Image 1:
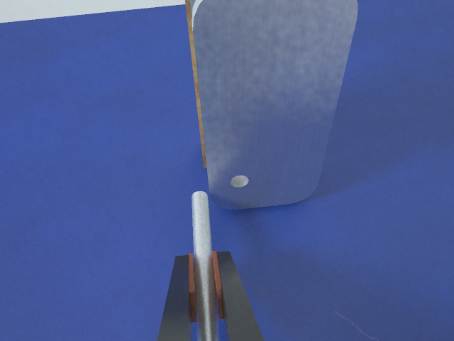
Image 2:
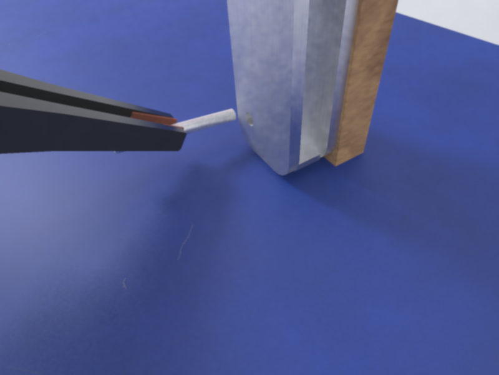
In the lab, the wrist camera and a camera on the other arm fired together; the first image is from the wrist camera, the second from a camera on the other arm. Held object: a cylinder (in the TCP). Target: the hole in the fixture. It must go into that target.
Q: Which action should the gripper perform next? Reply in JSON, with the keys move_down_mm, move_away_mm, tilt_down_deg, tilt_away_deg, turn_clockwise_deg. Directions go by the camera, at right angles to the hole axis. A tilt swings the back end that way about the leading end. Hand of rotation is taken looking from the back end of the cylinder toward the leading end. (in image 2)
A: {"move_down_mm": 4.7, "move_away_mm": -15.5, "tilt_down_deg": 5, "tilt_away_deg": 4, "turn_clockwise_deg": 0}
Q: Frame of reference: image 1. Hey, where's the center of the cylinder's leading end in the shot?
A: [199, 196]
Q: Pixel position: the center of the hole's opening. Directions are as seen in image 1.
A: [239, 181]
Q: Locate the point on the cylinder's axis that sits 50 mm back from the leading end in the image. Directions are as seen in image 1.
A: [207, 324]
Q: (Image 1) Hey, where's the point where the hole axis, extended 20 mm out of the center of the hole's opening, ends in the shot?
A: [247, 227]
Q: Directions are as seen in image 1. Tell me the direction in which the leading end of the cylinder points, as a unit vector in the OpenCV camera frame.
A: [-0.10, -0.66, 0.75]
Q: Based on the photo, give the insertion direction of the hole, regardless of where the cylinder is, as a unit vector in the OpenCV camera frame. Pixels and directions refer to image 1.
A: [-0.11, -0.74, 0.67]
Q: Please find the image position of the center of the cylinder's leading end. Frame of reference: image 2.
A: [233, 114]
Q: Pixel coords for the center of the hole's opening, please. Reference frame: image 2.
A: [249, 119]
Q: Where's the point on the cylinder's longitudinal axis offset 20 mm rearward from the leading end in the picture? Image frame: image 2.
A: [196, 124]
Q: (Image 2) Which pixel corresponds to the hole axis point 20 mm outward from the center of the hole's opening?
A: [210, 134]
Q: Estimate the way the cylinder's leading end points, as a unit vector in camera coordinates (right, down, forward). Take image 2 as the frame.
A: [0.85, -0.32, 0.41]
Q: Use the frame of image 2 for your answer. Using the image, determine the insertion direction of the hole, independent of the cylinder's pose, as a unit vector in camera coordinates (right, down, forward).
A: [0.85, -0.41, 0.33]
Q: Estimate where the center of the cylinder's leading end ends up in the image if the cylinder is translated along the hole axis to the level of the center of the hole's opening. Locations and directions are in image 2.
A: [234, 114]
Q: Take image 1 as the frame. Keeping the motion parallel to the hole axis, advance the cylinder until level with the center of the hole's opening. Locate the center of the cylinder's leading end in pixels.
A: [199, 195]
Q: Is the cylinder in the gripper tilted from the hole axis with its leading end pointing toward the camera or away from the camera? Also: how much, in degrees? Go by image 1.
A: Away, 6.5 degrees
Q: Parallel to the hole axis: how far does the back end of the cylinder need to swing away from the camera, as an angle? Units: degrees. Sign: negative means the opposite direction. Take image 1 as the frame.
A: 6.5
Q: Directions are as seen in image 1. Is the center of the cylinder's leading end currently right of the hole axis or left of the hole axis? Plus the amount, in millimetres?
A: Left, 15.3 mm
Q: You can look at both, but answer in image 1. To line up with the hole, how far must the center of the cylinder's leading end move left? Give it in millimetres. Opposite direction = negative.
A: -15.3
